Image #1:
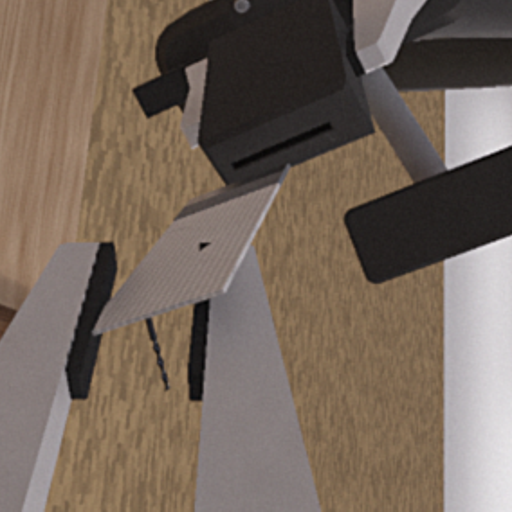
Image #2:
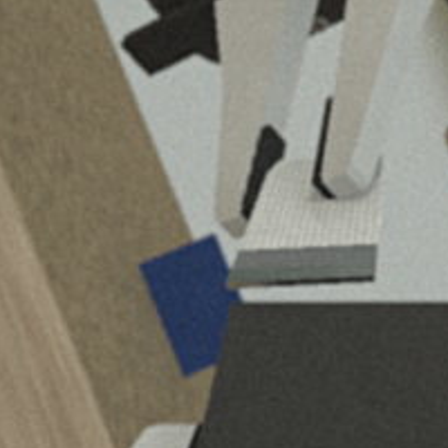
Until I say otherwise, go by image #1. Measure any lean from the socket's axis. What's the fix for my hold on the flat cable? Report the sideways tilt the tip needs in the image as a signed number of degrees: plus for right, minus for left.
-12°
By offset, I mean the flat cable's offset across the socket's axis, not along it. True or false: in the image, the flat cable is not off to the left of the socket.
False
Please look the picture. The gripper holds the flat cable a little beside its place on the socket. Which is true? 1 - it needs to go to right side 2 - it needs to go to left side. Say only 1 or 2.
1
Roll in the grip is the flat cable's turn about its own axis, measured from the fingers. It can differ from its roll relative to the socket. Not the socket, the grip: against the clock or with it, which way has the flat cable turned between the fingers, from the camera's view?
against
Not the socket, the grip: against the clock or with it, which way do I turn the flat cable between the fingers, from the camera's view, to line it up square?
with
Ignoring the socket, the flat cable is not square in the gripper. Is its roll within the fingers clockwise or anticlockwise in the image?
Anticlockwise
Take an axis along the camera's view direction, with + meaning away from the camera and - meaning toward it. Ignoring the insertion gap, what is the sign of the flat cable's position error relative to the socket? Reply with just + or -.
+
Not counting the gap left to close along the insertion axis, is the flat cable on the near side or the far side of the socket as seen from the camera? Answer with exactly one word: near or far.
far
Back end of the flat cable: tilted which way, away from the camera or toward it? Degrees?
Toward the camera, 17°
